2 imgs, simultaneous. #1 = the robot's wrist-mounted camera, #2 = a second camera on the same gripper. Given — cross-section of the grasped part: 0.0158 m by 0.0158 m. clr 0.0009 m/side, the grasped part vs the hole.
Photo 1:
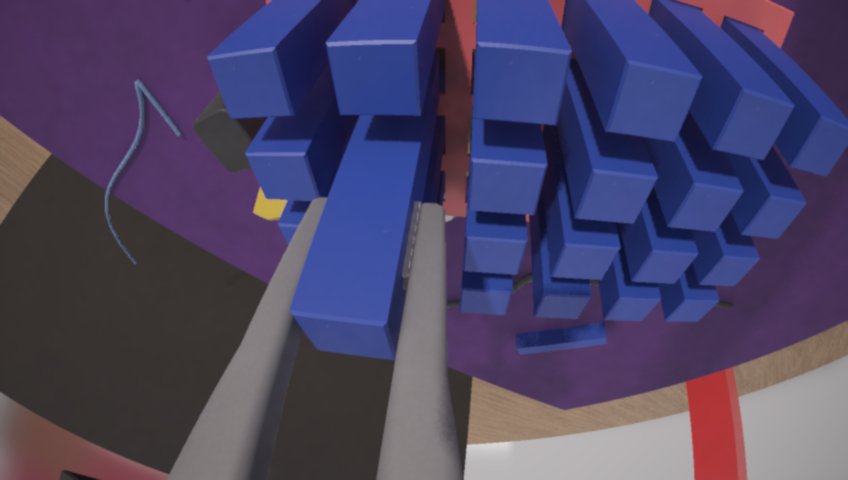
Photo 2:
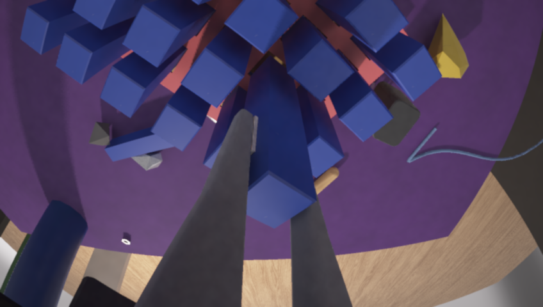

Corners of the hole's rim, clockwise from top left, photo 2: (268, 50), (293, 71), (271, 93), (247, 74)
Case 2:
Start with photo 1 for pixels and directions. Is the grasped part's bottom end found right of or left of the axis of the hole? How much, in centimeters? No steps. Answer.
0.08 cm left
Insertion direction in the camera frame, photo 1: [0.12, -0.79, 0.60]
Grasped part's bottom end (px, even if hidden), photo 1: (414, 75)
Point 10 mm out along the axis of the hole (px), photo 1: (413, 87)
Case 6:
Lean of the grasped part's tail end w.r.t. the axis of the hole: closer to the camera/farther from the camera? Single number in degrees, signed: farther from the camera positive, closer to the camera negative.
0
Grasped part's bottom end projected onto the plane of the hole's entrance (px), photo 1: (415, 72)
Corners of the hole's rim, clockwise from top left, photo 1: (388, 47), (445, 47), (445, 95), (392, 94)
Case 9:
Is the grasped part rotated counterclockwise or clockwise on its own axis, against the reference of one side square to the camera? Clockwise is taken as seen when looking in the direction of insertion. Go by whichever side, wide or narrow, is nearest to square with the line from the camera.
Counterclockwise
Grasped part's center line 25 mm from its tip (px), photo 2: (271, 94)
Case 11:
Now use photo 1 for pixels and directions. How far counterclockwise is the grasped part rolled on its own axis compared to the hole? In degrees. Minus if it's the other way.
0
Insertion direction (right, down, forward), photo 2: [0.00, -0.63, 0.78]
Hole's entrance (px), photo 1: (417, 71)
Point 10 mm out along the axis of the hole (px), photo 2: (270, 79)
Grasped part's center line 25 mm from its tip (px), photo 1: (401, 119)
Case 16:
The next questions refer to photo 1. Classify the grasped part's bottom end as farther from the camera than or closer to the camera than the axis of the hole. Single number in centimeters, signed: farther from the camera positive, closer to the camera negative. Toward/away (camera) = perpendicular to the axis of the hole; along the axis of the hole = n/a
0.03
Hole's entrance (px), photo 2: (270, 72)
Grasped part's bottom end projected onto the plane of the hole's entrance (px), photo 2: (271, 73)
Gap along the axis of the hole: 0.21 cm
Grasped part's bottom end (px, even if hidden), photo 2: (271, 74)
